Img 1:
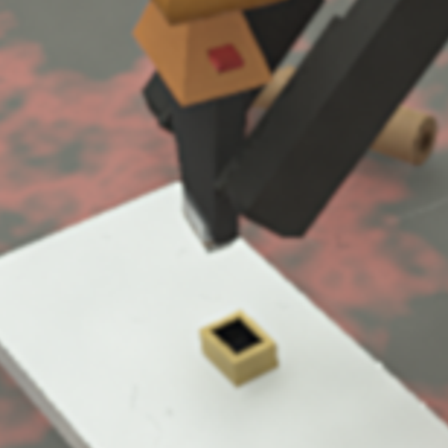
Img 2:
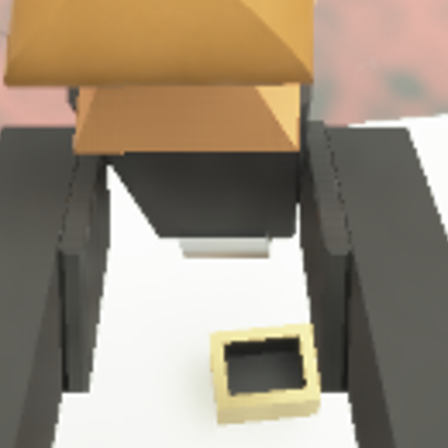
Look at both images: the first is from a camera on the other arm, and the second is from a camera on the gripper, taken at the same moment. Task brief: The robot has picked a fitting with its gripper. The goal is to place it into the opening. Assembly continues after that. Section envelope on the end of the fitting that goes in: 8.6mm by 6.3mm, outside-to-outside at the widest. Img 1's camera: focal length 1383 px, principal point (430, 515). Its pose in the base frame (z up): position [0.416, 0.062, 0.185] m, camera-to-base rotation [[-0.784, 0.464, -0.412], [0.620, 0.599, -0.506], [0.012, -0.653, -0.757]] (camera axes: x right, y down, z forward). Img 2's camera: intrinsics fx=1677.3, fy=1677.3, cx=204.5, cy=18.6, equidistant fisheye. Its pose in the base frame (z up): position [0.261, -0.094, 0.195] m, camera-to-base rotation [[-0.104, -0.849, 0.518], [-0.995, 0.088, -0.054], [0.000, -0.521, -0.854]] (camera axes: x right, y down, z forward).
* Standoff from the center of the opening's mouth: 26.2 mm
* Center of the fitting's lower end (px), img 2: (231, 240)
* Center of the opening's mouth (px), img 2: (264, 365)
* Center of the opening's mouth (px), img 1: (237, 335)
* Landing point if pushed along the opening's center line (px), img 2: (227, 332)
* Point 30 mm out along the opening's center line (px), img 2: (274, 262)

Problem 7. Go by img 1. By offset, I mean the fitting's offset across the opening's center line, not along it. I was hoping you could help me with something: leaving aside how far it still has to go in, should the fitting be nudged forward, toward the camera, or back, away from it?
back

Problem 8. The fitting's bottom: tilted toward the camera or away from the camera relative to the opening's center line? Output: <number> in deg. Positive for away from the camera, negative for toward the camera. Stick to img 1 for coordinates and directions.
5

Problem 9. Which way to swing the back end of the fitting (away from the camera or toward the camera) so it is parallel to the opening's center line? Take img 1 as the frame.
Away
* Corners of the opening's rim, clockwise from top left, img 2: (222, 342), (299, 335), (307, 388), (228, 396)
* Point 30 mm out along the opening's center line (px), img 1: (220, 200)
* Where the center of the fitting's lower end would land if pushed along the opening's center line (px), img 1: (227, 357)

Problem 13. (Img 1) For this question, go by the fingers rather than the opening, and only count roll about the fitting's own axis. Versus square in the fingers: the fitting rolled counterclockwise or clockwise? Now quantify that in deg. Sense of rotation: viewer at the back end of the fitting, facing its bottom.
Clockwise, 3°

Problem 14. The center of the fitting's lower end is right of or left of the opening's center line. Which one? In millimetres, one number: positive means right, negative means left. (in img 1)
-2.2

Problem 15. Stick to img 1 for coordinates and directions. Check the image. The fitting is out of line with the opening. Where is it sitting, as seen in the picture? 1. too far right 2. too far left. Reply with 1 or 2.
2
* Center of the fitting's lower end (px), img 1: (211, 240)

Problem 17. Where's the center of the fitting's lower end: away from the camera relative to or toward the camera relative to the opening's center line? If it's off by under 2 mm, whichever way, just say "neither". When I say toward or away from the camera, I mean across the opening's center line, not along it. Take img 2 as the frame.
Away

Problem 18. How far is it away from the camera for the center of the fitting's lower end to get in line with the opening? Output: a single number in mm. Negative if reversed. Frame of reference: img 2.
-3.8

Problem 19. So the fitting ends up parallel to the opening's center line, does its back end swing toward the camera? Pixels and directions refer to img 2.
No

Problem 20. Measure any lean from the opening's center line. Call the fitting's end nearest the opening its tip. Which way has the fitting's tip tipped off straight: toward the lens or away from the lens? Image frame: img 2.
Away from the lens, by 2°.
